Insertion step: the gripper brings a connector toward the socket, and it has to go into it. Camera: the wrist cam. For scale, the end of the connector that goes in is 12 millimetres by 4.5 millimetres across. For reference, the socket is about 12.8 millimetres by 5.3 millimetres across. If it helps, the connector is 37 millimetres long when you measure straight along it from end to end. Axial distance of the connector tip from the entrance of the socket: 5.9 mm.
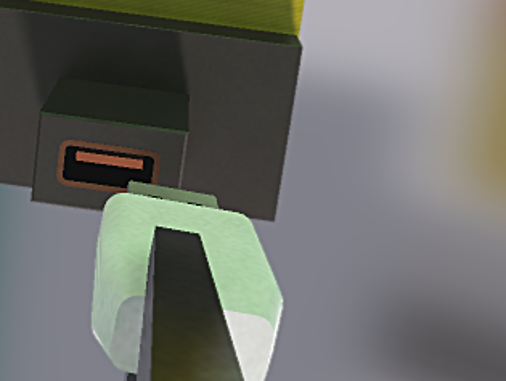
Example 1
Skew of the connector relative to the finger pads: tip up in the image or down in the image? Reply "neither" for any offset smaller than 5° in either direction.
down
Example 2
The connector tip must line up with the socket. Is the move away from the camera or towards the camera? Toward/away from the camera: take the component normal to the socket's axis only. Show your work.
Tip at (169, 203), socket at (108, 168)
Gap along the axis ≈ 5.9 mm
Pushed straight in, it lands at (170, 186)
Its miss has a component of 7.2 px away from the camera
Scale that way ≈ 6.61 px/mm
Offset = 7.2 / 6.61 = 1.1 mm
Final answer: towards
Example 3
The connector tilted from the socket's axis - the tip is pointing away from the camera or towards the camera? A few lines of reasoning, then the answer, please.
If it were straight, the connector would be seen about 24° from end-on
It's seen about 20° from end-on
Its tail end leans 24 - 20 = 4° towards the camera, so its tip points away from the camera
Final answer: away
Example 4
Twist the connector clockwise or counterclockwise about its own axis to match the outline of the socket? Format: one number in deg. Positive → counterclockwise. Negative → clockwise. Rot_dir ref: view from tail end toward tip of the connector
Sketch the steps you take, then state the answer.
Across its tip, its midline runs from (125, 195) to (212, 211)
Matched to the socket, that would run from (125, 198) to (213, 208)
So it's rolled about 4° clockwise
Final answer: 4
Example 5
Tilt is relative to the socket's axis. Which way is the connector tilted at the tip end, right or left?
Left
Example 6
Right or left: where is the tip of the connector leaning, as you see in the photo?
left
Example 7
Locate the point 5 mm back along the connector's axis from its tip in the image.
(171, 216)
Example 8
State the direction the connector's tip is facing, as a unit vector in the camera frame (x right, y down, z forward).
[-0.02, -0.11, 0.99]
